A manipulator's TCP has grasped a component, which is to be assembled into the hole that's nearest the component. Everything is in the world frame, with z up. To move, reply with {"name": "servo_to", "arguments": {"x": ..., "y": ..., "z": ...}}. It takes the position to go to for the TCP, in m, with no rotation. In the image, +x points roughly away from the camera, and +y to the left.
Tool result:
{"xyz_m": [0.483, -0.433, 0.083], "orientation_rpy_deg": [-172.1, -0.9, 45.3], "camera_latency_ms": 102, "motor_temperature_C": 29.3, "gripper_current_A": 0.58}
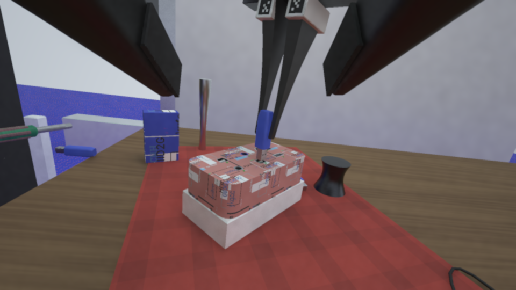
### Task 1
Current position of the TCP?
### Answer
[0.483, -0.433, 0.083]

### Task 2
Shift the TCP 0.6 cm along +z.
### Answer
{"name": "servo_to", "arguments": {"x": 0.483, "y": -0.433, "z": 0.089}}
